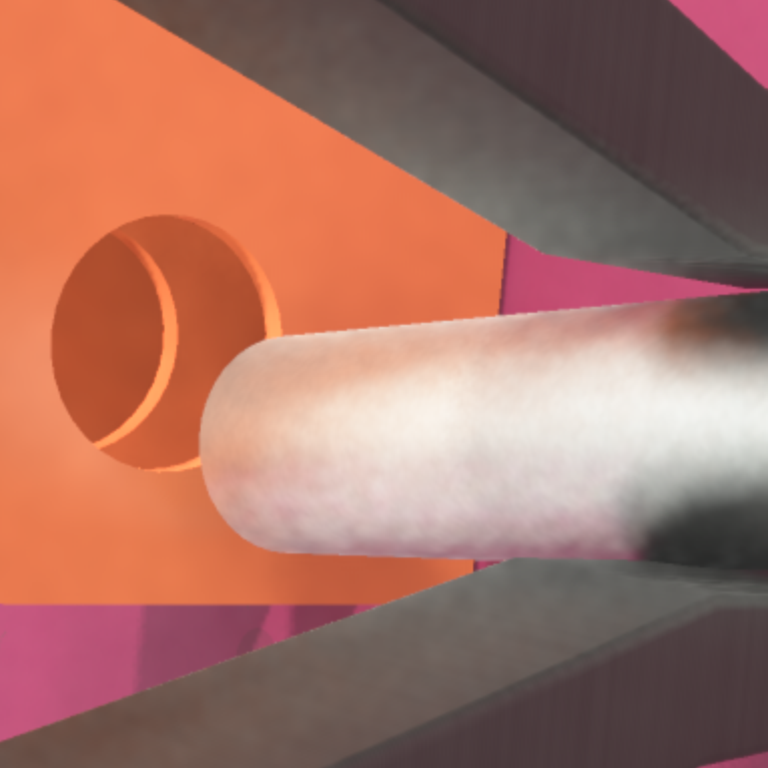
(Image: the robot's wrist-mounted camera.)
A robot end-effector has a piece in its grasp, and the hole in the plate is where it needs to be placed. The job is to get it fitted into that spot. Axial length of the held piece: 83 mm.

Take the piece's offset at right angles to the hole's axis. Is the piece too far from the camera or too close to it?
Too far from the camera, by 9.0 mm.
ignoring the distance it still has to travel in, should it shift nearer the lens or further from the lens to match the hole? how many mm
nearer the lens, 9.0 mm
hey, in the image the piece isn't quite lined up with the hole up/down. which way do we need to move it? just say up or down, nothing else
up
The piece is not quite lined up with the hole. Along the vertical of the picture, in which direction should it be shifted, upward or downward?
Upward
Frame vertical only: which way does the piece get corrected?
Toward the top
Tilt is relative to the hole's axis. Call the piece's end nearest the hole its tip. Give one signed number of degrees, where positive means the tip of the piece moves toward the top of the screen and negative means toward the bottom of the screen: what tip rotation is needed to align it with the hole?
6
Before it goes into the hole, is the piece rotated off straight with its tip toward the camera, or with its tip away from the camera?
It's rotated with its tip toward the camera.
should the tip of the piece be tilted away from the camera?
yes
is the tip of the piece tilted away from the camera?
no
